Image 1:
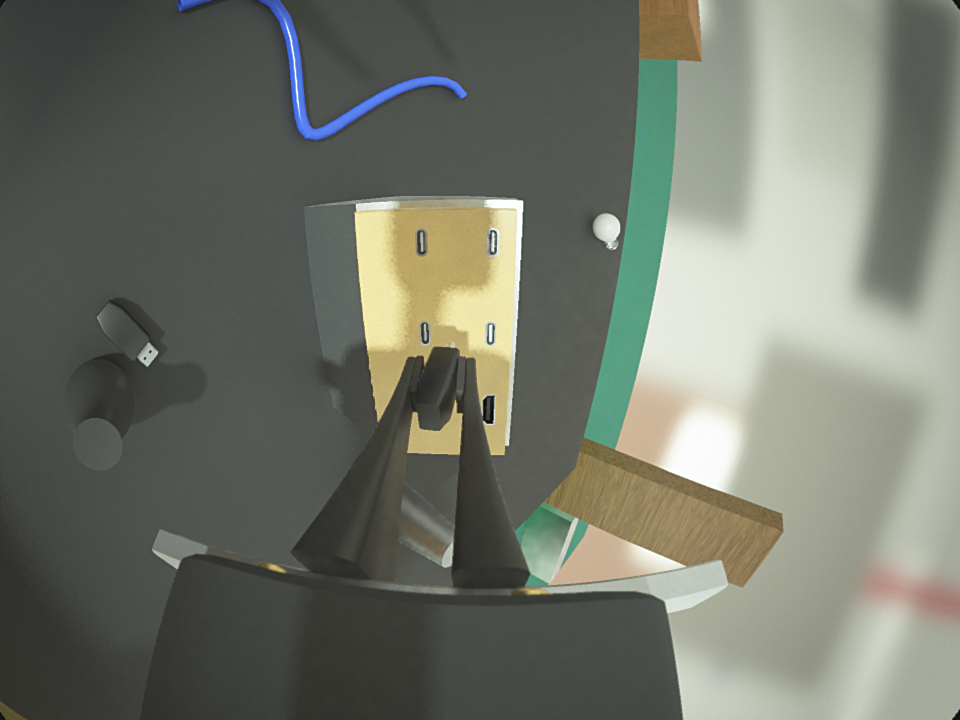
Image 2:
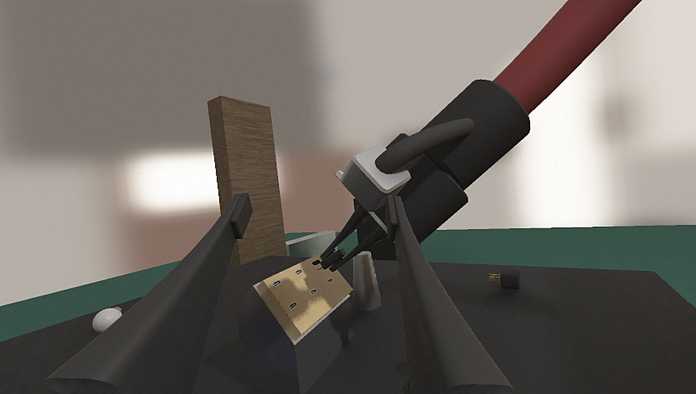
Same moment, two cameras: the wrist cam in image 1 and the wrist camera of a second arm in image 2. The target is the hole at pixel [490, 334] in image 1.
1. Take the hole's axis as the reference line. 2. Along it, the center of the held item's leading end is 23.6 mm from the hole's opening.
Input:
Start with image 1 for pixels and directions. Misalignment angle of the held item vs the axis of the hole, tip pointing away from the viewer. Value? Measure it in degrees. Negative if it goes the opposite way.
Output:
-6
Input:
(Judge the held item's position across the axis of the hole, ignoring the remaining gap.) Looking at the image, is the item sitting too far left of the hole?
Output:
Yes
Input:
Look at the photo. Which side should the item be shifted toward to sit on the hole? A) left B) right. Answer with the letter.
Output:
B
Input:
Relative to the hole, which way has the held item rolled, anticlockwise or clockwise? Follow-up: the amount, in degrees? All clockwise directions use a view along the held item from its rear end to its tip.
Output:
0 degrees
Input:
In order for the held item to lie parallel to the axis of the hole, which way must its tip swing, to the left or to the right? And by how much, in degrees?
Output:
6 degrees left
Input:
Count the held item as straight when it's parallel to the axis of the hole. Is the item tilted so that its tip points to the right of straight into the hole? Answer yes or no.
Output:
yes
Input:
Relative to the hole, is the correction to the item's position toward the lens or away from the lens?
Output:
Away from the lens
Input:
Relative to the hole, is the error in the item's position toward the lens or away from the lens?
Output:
Toward the lens
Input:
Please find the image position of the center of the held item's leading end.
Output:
[451, 351]
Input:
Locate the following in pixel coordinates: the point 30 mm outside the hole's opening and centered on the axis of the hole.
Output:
[493, 373]
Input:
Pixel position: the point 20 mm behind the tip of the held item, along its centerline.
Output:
[437, 391]
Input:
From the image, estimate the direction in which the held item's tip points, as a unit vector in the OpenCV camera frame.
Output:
[0.12, -0.54, 0.84]
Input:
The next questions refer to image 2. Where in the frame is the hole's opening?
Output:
[298, 271]
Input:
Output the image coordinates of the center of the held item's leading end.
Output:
[319, 268]
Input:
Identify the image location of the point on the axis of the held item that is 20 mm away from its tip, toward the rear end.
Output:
[334, 257]
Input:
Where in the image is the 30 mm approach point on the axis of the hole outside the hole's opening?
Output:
[317, 253]
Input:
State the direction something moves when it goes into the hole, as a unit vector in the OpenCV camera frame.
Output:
[-0.64, 0.68, 0.35]
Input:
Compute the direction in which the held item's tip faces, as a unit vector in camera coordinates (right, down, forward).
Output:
[-0.75, 0.60, 0.28]
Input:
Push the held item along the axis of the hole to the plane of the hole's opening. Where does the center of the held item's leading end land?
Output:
[304, 283]
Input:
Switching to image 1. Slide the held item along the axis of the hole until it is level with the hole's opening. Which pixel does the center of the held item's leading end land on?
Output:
[455, 323]
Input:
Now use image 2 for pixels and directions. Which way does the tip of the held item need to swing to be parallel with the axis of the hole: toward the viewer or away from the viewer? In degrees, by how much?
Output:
5 degrees away
